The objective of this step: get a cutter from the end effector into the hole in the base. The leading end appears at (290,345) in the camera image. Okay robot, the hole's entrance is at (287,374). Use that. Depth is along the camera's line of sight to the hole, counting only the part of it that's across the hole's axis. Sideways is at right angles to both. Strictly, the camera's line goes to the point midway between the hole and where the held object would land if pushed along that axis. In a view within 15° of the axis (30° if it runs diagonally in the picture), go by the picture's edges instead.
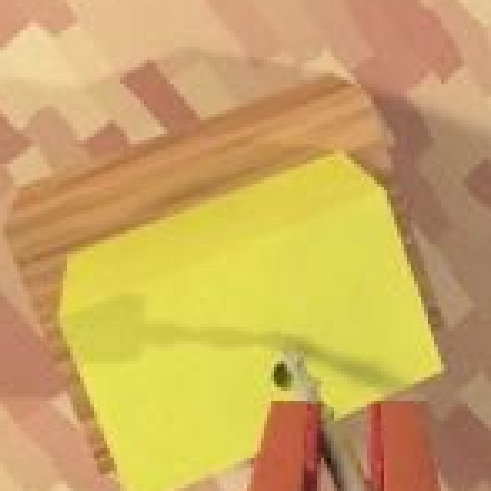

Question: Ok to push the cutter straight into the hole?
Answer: Not yet. Shift the cutter 2.6 mm to the left and 6.0 mm away from the viewer. Then slide it straight in.
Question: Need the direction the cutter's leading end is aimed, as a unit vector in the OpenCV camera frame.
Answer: [-0.25, -0.08, 0.97]
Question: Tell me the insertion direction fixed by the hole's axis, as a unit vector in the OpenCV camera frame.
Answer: [-0.25, -0.08, 0.97]
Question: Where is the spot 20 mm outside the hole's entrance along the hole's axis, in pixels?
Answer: (307,423)
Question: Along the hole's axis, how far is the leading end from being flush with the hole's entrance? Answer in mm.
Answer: 1.6 mm
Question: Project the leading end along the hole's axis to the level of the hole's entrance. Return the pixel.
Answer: (288,342)
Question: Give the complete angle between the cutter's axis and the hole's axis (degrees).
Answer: 0
